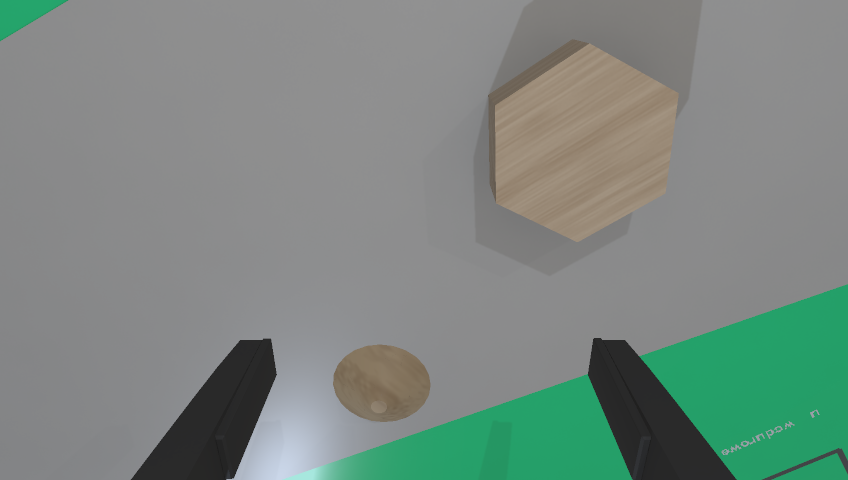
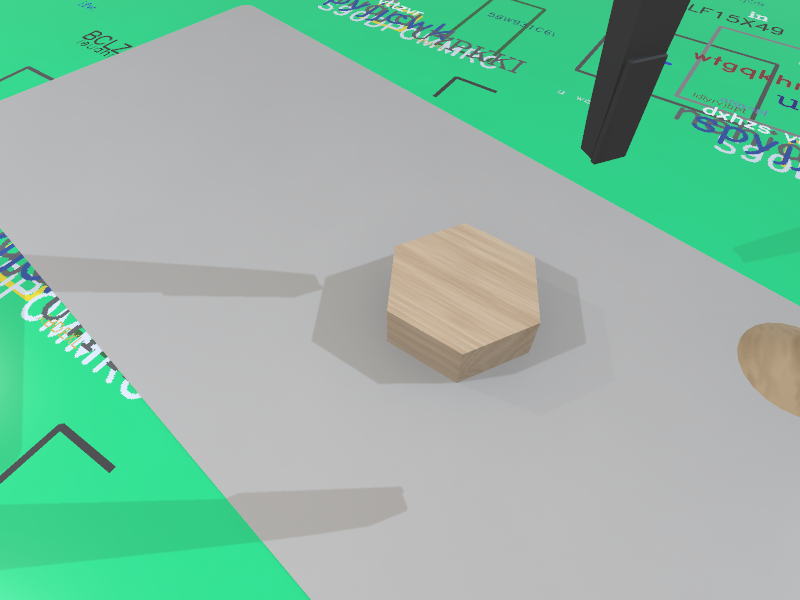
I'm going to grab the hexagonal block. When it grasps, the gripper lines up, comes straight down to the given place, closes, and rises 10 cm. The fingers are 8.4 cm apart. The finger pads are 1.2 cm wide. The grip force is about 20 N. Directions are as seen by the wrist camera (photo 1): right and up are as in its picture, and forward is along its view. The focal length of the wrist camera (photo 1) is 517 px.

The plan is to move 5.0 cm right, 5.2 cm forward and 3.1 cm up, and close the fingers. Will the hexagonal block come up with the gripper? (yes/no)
no
